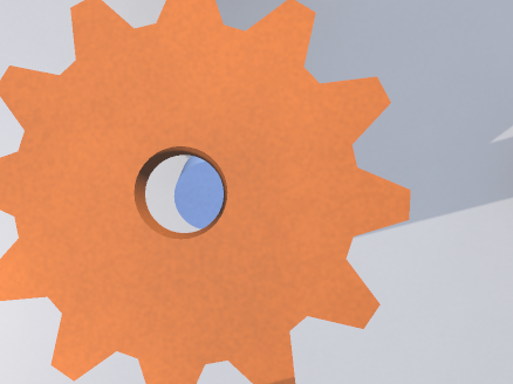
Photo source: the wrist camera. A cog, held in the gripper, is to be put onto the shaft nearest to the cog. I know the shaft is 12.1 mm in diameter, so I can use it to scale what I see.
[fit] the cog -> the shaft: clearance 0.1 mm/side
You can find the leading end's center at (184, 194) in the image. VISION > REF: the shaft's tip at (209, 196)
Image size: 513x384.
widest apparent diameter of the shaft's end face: 70 px
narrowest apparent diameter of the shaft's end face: 68 px
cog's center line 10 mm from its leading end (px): (182, 193)
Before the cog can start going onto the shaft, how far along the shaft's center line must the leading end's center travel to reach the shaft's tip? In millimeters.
Hard to tell when looking along the axis: about 6 to 19 mm. A look from the side would settle it.
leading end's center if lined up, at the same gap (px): (208, 206)
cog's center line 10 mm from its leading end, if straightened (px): (180, 204)
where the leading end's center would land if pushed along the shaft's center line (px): (187, 184)
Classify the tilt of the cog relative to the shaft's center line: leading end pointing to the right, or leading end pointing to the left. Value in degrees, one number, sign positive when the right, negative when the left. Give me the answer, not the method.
-1
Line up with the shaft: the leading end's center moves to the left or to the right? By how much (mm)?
4 mm right
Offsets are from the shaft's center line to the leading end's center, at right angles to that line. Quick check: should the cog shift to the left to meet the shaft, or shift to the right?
It should shift to the right.
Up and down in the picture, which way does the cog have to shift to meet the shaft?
Down
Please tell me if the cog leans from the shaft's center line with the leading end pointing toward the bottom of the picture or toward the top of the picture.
down
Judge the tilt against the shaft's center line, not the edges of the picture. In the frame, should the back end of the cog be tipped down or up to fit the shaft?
down
